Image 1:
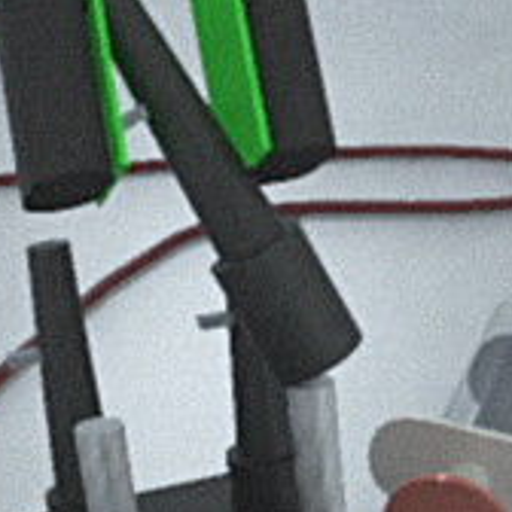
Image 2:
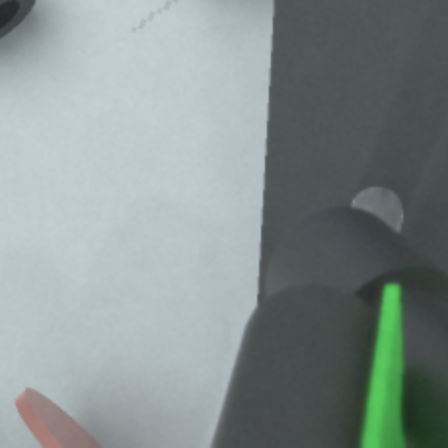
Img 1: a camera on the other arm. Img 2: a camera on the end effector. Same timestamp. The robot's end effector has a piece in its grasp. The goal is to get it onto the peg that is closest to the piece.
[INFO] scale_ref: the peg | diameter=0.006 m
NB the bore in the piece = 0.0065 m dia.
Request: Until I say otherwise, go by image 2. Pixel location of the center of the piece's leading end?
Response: (334, 275)

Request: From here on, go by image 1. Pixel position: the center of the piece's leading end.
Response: (320, 360)

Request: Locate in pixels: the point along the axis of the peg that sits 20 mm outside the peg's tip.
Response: (296, 225)

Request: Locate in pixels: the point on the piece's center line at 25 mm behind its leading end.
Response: (220, 188)

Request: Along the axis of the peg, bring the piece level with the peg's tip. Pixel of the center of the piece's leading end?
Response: (322, 380)

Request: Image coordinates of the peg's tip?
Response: (311, 382)

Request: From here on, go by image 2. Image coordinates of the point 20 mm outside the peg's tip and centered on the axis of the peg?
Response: (335, 323)

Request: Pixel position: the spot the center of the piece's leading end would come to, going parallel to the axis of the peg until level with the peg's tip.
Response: (337, 270)

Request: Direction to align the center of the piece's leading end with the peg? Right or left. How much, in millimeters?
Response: 1.5 mm right

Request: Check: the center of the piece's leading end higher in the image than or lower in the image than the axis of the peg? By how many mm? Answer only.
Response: 0.2 mm higher

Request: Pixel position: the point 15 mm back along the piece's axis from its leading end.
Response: (394, 337)

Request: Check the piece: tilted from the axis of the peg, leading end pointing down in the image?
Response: No

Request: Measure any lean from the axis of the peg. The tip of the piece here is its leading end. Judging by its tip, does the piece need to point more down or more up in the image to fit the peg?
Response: down

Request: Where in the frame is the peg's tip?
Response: (354, 271)

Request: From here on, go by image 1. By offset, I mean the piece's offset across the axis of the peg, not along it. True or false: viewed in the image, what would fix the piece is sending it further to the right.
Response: False

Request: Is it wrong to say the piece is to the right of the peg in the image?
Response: No
